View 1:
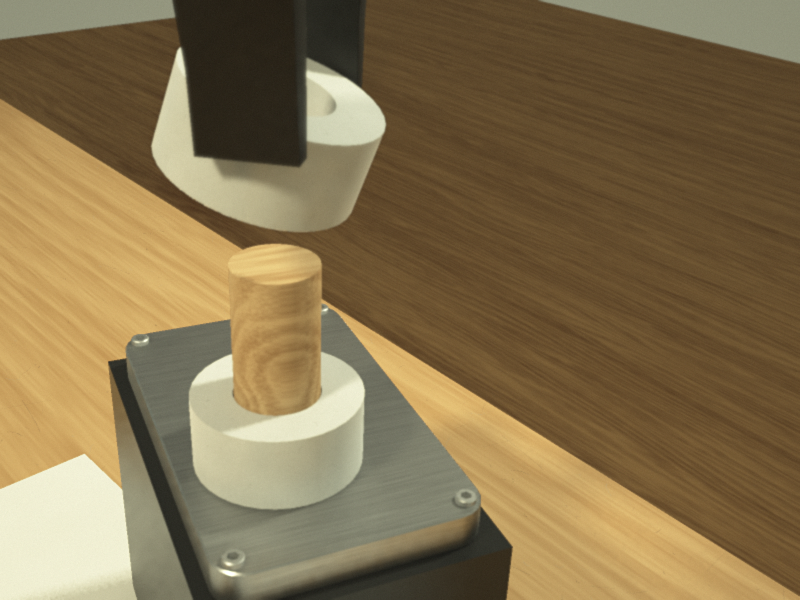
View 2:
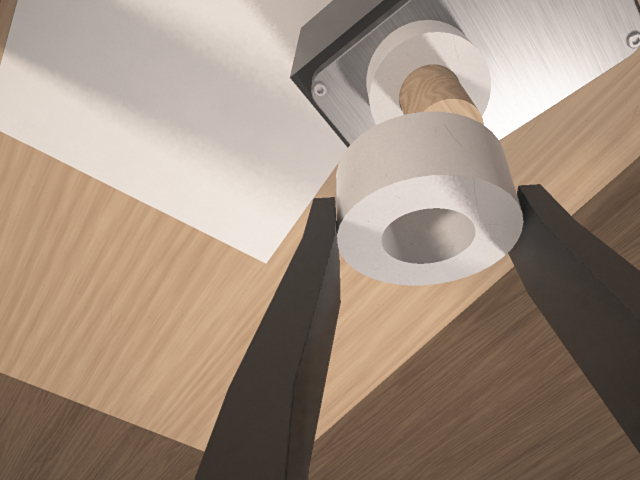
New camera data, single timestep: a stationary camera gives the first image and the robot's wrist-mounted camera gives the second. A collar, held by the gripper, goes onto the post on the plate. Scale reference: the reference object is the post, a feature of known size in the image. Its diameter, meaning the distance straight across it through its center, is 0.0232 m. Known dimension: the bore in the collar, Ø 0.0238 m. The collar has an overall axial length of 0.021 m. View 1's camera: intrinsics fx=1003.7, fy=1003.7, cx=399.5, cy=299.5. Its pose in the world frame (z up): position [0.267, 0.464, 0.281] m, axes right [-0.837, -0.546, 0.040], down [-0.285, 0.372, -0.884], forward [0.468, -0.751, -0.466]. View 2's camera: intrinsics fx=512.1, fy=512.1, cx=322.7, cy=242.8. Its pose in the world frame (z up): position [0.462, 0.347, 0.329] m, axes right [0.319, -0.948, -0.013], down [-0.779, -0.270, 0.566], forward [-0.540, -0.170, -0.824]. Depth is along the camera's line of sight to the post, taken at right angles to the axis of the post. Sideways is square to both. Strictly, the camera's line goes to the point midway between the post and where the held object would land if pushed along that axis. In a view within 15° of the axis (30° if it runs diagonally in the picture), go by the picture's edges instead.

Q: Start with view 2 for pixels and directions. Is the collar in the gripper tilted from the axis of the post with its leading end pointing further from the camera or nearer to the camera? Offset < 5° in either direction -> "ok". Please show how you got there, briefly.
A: Leading end at (418, 176)
20 mm back along its center line: (427, 233)
If it were straight, that would be at (430, 213)
The difference has a component of 20.1 px further from the camera
At about 3.3 px/mm, that's 20.1 / 3.3 = 6.1 mm
Its back end leans asin(6.1 / 20) = 18° that way, so its leading end points nearer to the camera
Answer: Nearer
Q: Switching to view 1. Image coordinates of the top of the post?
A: (274, 263)
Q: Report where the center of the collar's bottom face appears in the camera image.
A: (255, 173)
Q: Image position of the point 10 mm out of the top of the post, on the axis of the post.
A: (274, 226)
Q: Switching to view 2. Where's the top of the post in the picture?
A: (448, 133)
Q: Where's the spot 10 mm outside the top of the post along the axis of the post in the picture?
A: (454, 146)
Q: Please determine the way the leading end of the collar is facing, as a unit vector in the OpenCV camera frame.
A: [0.00, -0.81, 0.59]
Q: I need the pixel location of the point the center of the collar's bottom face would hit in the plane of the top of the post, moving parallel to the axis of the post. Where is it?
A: (406, 136)
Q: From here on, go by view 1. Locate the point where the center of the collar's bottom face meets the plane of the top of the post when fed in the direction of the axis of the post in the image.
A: (258, 287)
